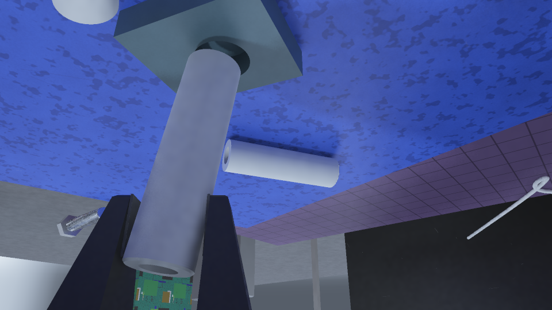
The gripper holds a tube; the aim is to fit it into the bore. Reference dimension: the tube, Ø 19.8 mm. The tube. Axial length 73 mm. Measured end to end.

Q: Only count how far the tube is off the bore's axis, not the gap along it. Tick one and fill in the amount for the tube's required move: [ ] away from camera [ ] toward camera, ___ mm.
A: Away from camera, 4 mm
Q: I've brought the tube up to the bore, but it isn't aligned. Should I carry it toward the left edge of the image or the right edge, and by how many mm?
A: The right edge, 3 mm
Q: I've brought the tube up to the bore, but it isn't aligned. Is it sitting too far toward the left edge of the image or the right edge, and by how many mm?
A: The left edge, 3 mm
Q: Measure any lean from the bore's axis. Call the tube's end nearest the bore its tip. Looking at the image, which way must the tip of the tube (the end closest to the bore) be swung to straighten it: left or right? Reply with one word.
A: left
